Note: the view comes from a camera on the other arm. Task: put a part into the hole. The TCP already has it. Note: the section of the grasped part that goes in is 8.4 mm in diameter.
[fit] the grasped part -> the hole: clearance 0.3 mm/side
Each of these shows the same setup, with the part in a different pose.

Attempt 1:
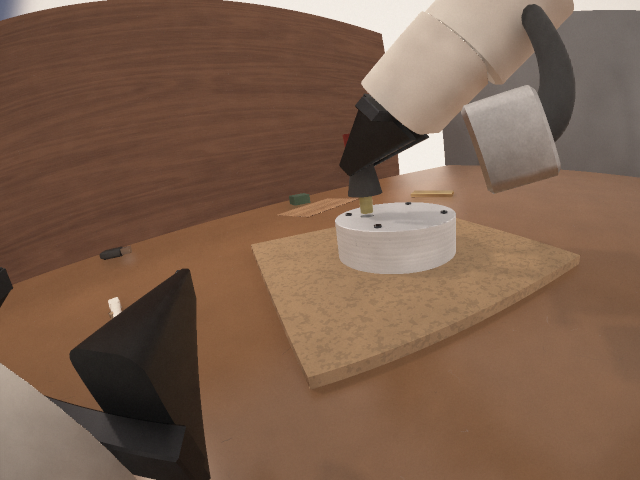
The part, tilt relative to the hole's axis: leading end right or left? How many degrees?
1° right
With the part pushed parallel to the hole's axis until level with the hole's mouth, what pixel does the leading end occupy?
(367, 215)

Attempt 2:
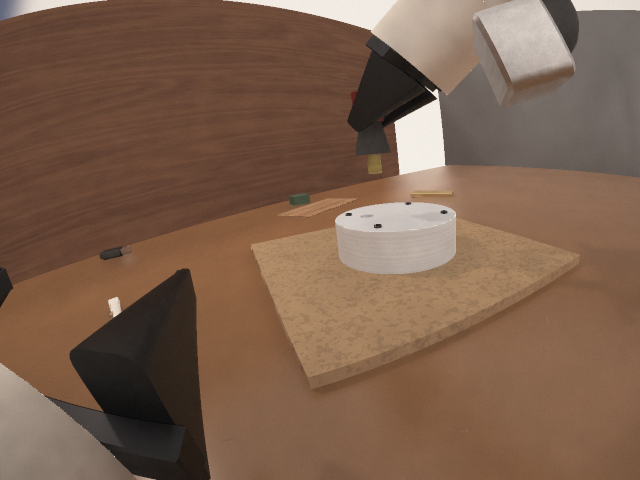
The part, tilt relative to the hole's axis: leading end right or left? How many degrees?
0°
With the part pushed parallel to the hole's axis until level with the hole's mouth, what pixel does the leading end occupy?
(378, 215)

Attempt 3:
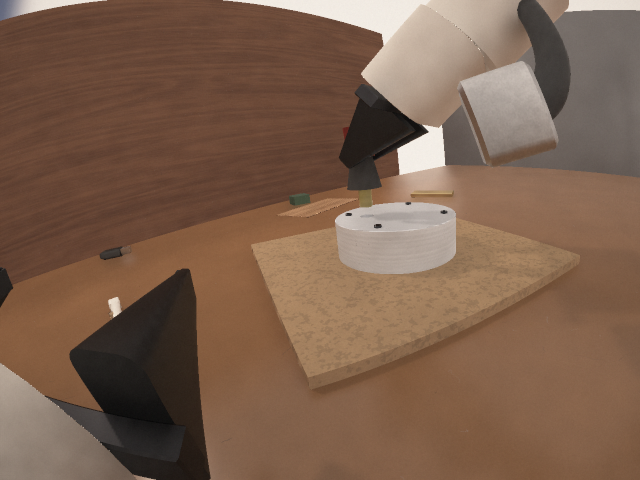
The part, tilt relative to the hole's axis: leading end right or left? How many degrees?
0°
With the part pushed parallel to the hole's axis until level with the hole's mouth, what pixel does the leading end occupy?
(367, 215)

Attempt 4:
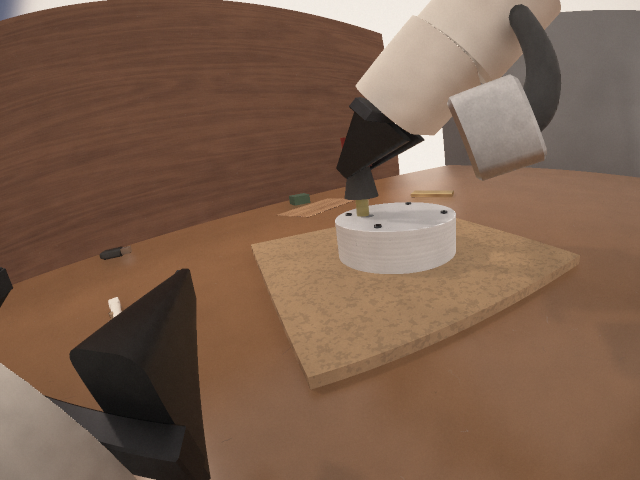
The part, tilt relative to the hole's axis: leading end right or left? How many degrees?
0°
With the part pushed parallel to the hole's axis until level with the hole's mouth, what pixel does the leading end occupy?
(363, 215)

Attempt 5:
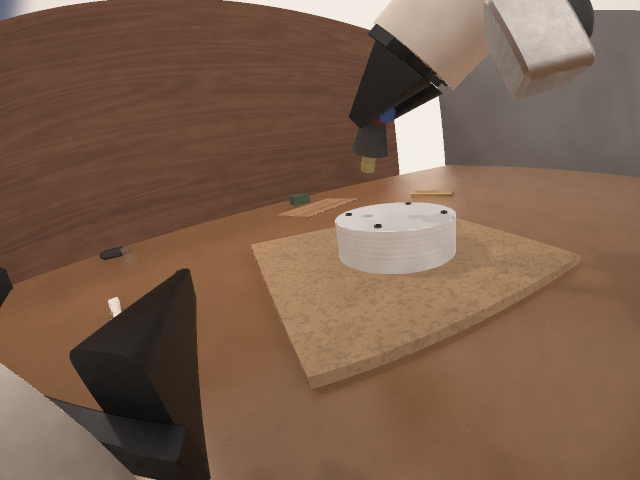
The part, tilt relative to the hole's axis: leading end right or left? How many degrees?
12° left
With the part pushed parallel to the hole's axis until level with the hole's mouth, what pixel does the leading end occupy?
(371, 216)

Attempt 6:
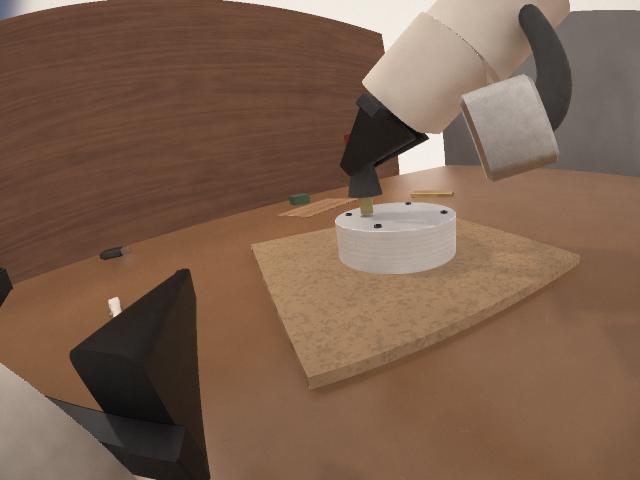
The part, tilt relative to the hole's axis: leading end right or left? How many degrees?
0°
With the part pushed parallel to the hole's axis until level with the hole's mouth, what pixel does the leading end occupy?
(367, 216)

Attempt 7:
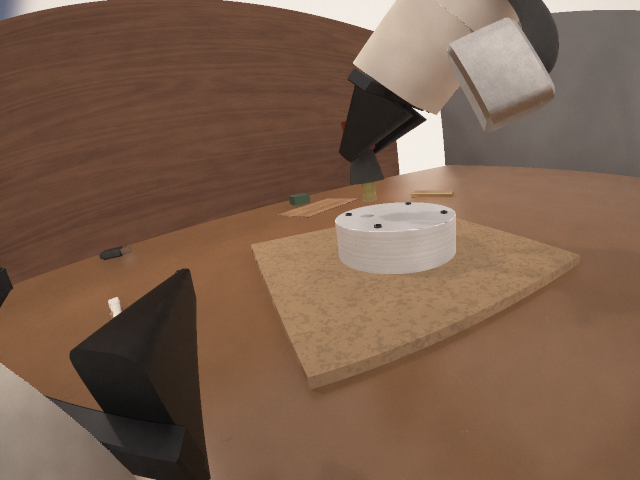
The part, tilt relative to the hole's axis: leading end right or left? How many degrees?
4° right
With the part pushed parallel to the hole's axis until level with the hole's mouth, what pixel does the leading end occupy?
(371, 216)

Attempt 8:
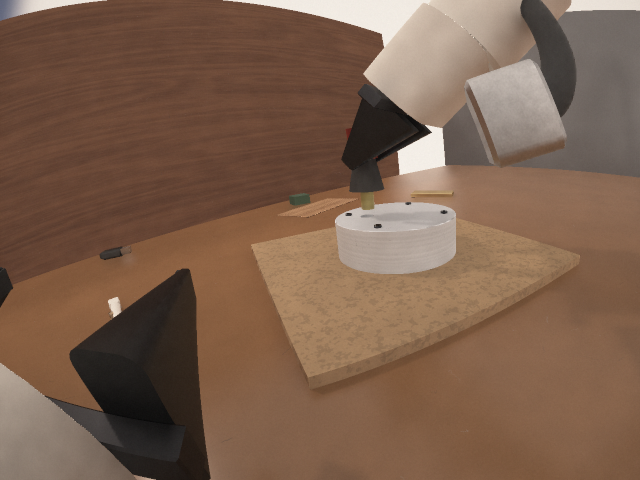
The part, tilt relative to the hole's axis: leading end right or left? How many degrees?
1° left
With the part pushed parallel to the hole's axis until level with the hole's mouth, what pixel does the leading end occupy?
(368, 216)
